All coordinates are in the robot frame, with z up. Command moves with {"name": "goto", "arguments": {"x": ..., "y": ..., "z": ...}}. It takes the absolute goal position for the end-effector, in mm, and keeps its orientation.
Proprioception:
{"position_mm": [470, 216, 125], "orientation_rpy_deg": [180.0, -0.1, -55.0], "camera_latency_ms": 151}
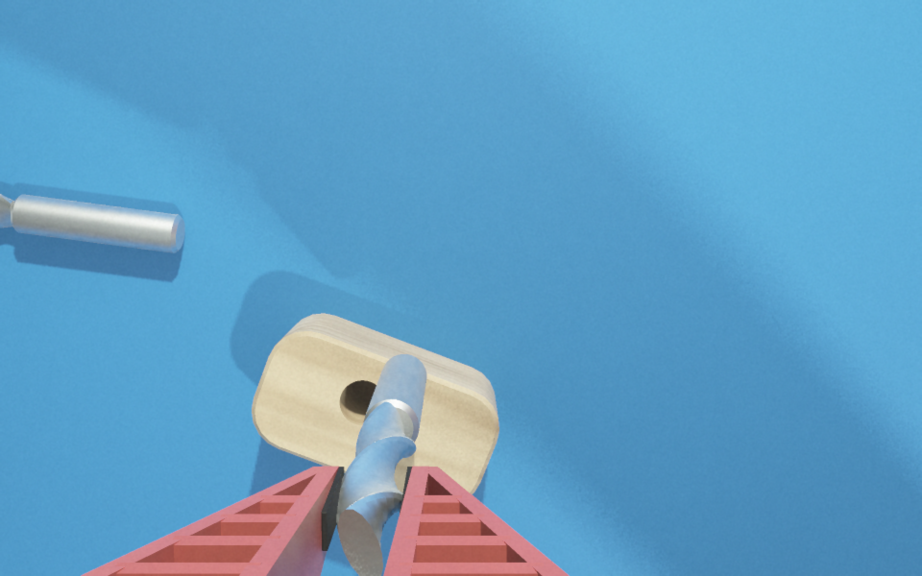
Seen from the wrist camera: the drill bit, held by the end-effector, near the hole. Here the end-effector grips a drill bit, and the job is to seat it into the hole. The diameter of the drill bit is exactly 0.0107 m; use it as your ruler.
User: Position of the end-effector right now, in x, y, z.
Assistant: [470, 216, 125]
